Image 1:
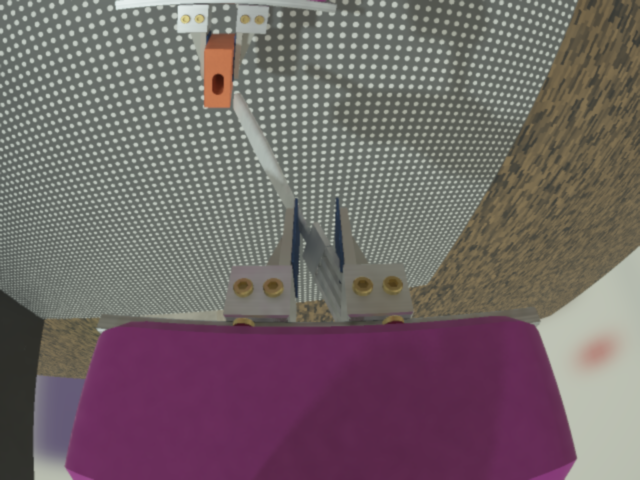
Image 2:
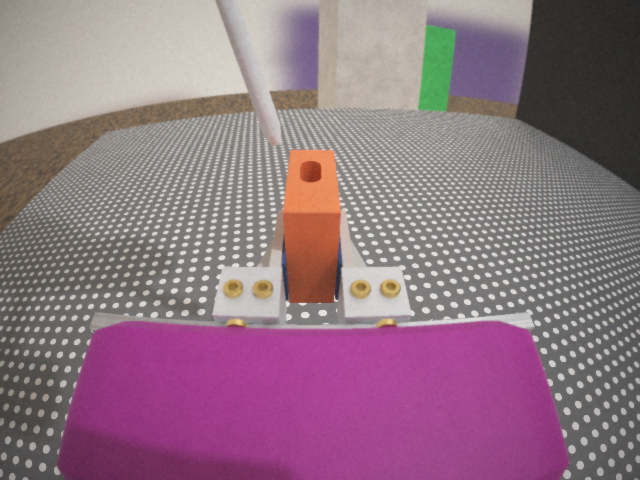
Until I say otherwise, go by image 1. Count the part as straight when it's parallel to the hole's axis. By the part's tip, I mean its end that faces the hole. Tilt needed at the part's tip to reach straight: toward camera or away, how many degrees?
Away, 2.1°

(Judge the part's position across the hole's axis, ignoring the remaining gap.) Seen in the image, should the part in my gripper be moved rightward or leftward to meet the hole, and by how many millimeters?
Leftward, 11.4 mm

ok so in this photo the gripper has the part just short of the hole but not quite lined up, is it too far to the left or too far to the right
too far to the right

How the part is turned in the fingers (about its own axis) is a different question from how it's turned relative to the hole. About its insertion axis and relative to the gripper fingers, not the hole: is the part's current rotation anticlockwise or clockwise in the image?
clockwise

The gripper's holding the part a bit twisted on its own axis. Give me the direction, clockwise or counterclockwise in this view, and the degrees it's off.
Clockwise, 14.9°

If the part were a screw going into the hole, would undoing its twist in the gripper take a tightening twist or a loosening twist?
It would take a loosening twist of 14.9 degrees.

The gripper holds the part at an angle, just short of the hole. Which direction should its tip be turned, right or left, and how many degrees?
Right, 16.3 degrees

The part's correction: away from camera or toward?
Toward the camera.

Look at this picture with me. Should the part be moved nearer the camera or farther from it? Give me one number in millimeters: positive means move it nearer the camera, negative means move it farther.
+3.9 mm

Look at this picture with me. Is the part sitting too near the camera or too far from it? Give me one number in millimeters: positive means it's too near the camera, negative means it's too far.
-3.9 mm
